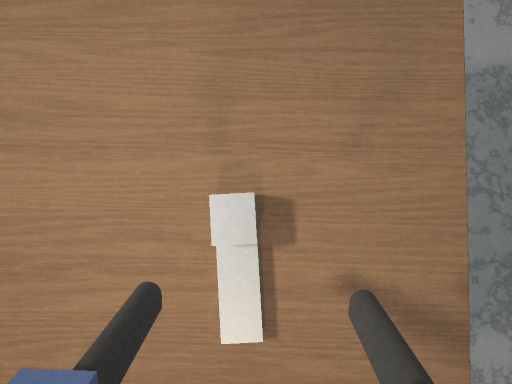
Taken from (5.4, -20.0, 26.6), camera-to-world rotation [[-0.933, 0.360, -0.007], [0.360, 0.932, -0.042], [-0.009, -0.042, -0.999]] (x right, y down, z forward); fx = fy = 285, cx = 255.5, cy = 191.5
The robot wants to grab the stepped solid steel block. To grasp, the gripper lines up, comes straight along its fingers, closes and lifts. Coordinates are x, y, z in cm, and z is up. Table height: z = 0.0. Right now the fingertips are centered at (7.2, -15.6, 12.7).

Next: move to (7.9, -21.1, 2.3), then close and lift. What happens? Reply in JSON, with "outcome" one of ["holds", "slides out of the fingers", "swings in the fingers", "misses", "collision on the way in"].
{"outcome": "swings in the fingers"}

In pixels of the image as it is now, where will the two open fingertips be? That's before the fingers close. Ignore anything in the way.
(172, 200) and (277, 203)

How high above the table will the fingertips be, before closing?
2.3 cm
